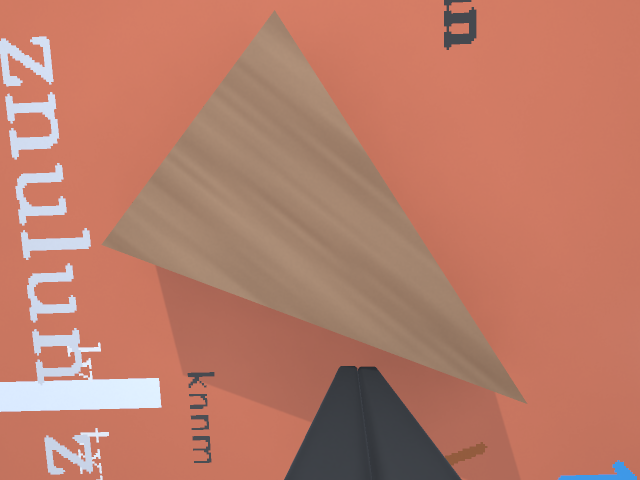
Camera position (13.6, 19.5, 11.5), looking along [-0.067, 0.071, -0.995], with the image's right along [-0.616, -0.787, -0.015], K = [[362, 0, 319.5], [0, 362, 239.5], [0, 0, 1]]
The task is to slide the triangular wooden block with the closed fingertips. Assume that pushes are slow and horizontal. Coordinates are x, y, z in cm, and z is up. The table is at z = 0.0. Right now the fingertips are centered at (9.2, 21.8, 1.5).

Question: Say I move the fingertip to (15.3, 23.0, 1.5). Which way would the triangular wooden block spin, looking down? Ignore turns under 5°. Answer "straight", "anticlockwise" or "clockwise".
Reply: clockwise

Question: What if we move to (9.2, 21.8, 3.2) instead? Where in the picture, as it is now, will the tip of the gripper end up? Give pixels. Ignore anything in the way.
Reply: (363, 409)
